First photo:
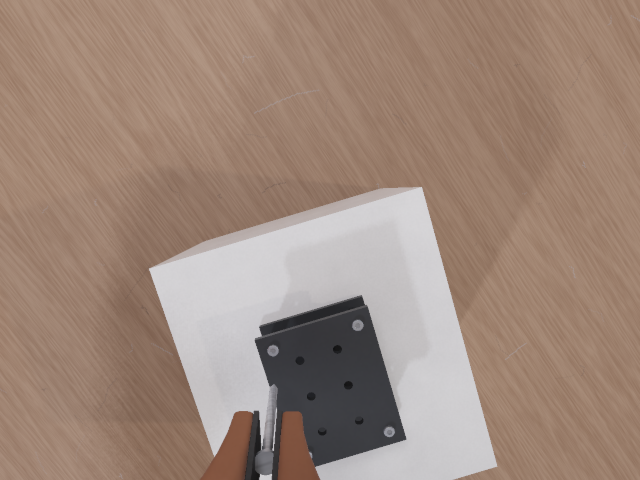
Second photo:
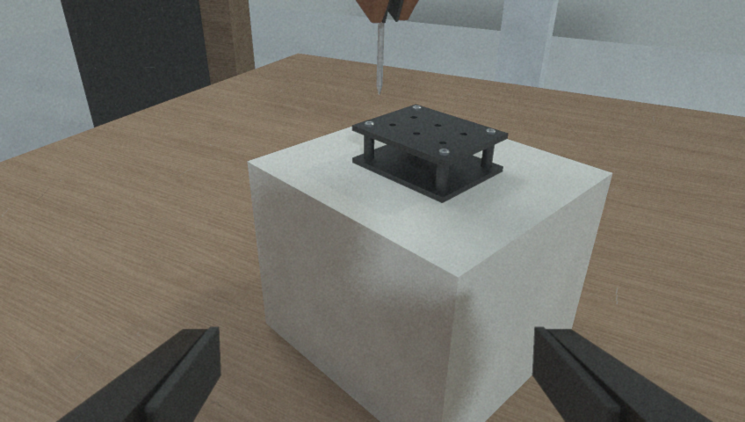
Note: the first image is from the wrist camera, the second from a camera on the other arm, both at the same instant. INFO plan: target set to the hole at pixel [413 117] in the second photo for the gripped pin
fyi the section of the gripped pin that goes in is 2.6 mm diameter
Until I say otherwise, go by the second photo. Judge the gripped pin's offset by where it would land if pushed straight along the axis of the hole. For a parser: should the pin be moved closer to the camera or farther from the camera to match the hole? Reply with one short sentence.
It should be moved farther from the camera.
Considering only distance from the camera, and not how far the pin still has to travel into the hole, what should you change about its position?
Move it farther from the camera
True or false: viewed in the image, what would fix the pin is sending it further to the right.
True
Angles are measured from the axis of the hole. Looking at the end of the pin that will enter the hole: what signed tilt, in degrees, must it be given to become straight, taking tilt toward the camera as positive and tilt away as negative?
-2°
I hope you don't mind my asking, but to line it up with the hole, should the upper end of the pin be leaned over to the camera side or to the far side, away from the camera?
Camera side
